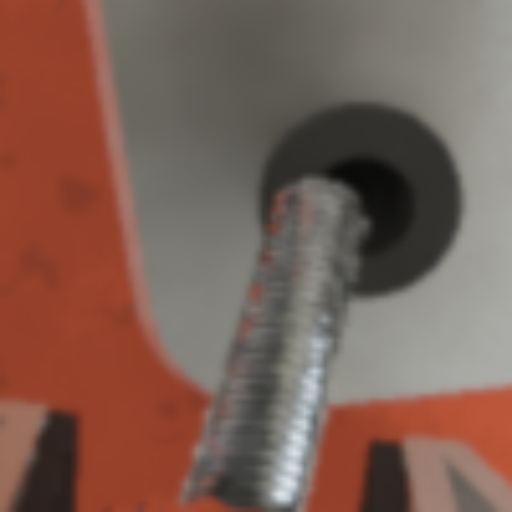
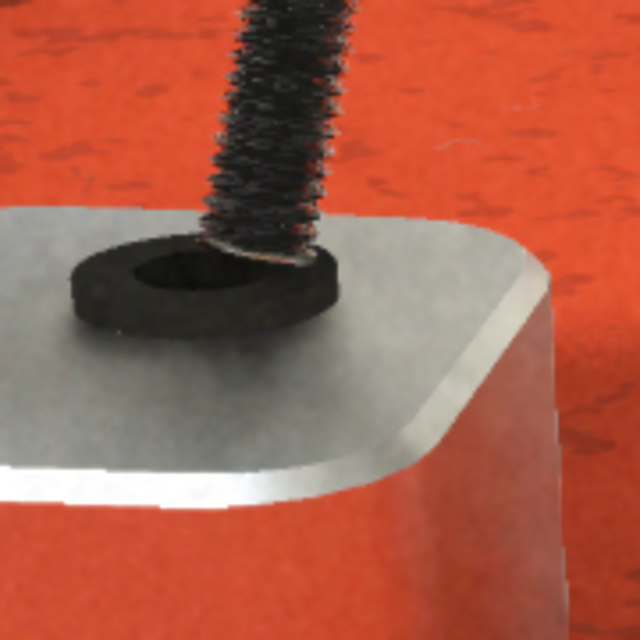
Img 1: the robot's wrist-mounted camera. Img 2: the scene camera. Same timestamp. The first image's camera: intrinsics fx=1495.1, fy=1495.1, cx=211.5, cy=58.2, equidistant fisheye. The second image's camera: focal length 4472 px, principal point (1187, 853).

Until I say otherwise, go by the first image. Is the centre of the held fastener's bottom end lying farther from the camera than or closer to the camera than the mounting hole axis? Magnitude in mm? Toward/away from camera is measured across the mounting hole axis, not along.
0.0 mm

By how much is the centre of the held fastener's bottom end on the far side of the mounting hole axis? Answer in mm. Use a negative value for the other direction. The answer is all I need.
0.0

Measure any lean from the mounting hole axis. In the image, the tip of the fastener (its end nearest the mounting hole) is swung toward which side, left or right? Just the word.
right

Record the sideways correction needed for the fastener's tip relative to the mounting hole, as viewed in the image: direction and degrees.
Left, 10.8°

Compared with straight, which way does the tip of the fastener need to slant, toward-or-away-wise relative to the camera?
Away from the camera

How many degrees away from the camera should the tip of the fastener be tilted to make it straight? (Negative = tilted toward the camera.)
13.7°
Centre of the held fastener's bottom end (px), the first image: (320, 216)
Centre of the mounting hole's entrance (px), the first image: (361, 207)
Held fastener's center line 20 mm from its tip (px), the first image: (275, 383)
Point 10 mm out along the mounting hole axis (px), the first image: (366, 257)
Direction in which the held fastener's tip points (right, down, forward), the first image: [0.21, -0.51, 0.83]
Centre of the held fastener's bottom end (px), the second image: (254, 253)
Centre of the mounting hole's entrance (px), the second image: (204, 269)
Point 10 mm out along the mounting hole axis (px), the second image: (191, 118)
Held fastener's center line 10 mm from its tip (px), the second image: (282, 100)
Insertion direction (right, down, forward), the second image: [-0.01, 0.91, 0.41]
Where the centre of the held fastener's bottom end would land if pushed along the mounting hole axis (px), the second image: (255, 272)
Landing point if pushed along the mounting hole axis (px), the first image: (320, 210)

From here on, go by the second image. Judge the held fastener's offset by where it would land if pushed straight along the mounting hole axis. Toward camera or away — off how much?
1.1 mm toward the camera.

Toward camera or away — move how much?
1.1 mm away from the camera.

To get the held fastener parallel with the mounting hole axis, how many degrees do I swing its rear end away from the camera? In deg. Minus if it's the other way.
-9.4

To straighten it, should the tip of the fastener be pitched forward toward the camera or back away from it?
The tip should be pitched back away from the camera.
